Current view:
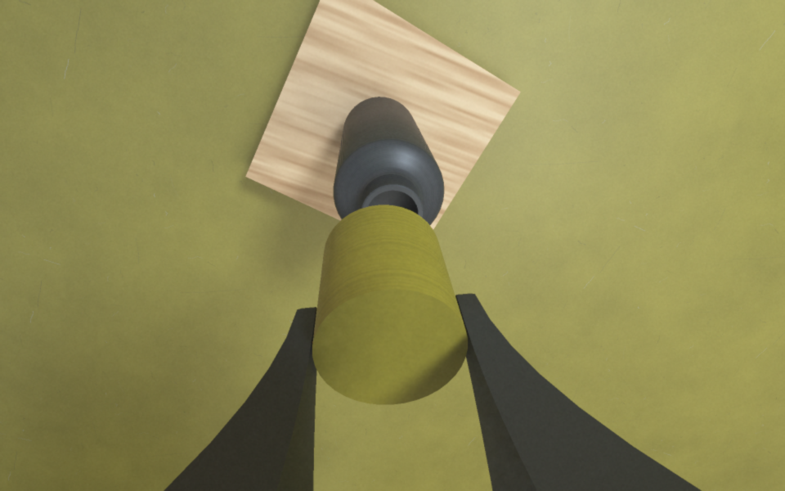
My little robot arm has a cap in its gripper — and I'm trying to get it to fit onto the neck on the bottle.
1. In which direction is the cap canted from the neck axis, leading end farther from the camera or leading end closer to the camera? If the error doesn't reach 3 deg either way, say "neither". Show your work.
If it were straight, the cap would be seen about 28° from end-on
It's seen about 32° from end-on
Its rear end leans 32 - 28 = 4° farther from the camera, so its leading end points closer to the camera
=> closer
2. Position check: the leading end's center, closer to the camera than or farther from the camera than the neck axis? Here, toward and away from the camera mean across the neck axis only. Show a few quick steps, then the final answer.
Leading end at (382, 256), neck at (392, 215)
Gap along the axis ≈ 37.2 mm
Pushed straight on, it lands at (376, 192)
Its miss has a component of 24.1 px closer to the camera
Scale that way ≈ 3.37 px/mm
Offset = 24.1 / 3.37 = 7.2 mm
=> closer
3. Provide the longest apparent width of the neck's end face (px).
63 px
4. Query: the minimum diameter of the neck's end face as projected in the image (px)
58 px
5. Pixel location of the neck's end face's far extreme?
(395, 243)
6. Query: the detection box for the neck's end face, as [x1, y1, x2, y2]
[360, 184, 423, 243]
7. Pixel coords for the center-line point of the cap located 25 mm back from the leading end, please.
(390, 344)
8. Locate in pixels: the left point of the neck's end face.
(361, 218)
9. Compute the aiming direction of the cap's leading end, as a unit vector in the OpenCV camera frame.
[-0.07, -0.51, 0.86]
